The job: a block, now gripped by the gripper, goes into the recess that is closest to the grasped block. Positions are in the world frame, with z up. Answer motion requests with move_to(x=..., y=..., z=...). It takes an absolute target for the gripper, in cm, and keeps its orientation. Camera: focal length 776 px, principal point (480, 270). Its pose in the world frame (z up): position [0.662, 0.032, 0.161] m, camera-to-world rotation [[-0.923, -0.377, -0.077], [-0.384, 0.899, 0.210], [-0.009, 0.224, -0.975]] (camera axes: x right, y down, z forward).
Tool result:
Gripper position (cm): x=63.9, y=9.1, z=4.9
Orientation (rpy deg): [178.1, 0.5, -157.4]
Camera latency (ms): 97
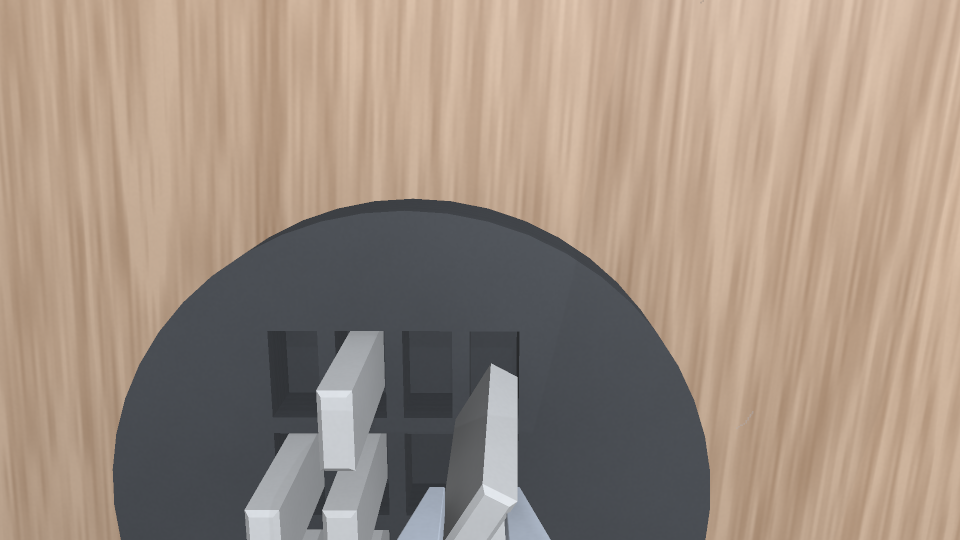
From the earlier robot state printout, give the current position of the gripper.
x=63.9, y=9.1, z=4.9
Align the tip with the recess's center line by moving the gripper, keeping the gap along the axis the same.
move_to(x=63.9, y=8.7, z=4.9)
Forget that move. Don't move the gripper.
move_to(x=63.9, y=9.1, z=4.9)
